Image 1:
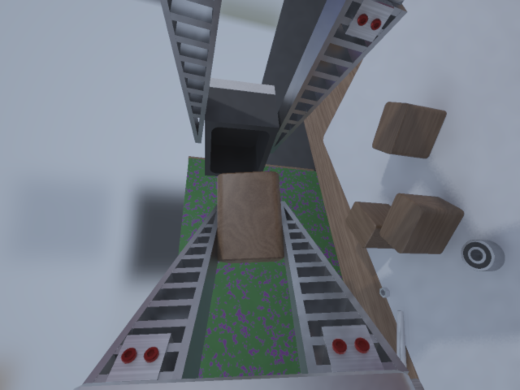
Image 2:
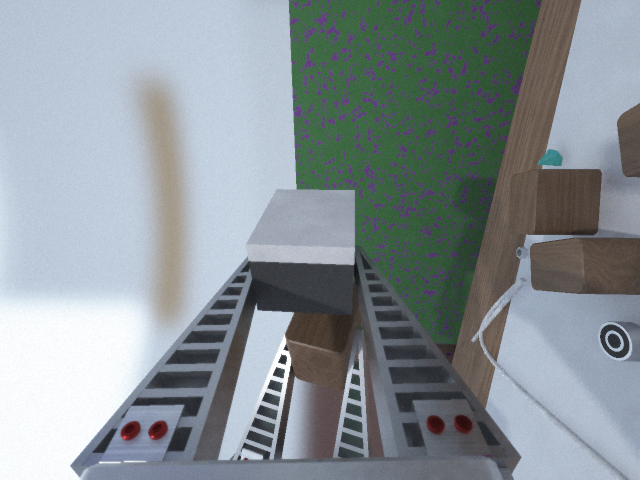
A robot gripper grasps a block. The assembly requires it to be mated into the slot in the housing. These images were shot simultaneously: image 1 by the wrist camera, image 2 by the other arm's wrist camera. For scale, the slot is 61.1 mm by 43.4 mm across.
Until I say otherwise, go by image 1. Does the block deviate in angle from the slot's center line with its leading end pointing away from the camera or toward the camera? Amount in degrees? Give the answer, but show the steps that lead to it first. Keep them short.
If it were straight, the block would be seen about 61° from end-on
It's seen about 71° from end-on
Its tail end leans 71 - 61 = 10° away from the camera, so its leading end points toward the camera
Answer: toward, 10°
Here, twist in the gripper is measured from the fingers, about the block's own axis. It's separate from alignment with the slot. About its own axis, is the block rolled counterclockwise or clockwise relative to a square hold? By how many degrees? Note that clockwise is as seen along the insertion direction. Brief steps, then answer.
Across its leading end, its midline runs from (224, 187) to (275, 184)
Square in the fingers, that would run from (224, 187) to (275, 184)
So it's rolled about 0°
Answer: 0°
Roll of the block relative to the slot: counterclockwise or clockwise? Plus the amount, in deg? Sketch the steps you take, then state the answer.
Across its leading end, its midline runs from (224, 187) to (275, 184)
Matched to the slot, that would run from (224, 185) to (275, 186)
So it's rolled about 13° counterclockwise
Answer: counterclockwise, 13°
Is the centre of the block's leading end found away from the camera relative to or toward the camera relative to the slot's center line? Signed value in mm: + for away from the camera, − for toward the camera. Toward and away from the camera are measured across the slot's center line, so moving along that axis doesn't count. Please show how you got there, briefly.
Image 1: leading end at (250, 186), slot at (237, 154)
Image 2: leading end at (326, 309), slot at (311, 273)
Let g be the gap along the axis, d the offset away from image 1's camera, and s the offset to the right in image 1
s ≈ 9.2 mm
In image 1 it looks 24.2 mm out along the axis: 0.8 g + 0.6 d - 0.02 s = 24.2
In image 2 it looks 24.9 mm out along the axis: 0.79 g - 0.58 d + 0.18 s = 24.9
Solving: g = 29.9 mm, d = 0.7 mm
Answer: 0.7
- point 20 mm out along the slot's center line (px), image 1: (237, 175)
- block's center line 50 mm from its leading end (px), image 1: (252, 251)
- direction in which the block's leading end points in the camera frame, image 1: [-0.04, -0.96, 0.27]
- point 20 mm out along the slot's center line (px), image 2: (312, 297)
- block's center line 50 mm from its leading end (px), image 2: (329, 345)
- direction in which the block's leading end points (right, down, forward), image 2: [-0.06, -0.73, -0.68]
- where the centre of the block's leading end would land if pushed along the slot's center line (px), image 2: (325, 275)
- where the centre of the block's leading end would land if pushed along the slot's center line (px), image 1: (248, 154)
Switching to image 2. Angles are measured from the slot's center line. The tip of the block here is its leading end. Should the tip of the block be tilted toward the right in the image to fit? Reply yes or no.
yes
